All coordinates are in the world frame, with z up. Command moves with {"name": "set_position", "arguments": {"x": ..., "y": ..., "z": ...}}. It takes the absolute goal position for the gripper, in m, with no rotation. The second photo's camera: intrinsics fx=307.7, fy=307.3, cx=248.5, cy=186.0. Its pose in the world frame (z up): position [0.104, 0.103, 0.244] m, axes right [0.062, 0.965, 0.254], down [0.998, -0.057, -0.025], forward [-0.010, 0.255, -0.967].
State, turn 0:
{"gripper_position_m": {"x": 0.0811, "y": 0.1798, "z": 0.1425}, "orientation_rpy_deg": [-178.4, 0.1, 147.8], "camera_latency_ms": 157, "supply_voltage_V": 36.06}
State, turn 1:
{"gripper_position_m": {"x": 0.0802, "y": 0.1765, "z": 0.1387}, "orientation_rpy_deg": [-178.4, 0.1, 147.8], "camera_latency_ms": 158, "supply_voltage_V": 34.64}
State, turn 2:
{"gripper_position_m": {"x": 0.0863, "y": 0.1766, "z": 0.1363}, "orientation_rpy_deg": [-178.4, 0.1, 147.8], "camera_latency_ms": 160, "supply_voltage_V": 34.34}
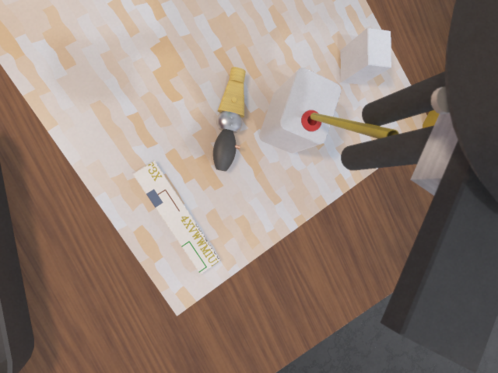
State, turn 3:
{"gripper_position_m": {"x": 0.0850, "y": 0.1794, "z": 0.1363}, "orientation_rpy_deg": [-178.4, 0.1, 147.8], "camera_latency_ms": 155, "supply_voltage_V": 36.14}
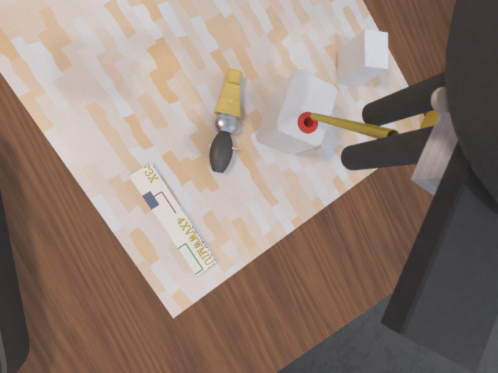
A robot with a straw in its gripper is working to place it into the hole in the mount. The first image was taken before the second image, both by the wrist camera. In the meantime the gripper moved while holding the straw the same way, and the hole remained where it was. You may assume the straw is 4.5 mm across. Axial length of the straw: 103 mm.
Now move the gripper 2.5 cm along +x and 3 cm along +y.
{"name": "set_position", "arguments": {"x": 0.1100, "y": 0.2094, "z": 0.1363}}

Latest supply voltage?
36.14 V

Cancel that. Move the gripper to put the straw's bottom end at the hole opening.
{"name": "set_position", "arguments": {"x": 0.0870, "y": 0.1797, "z": 0.1276}}
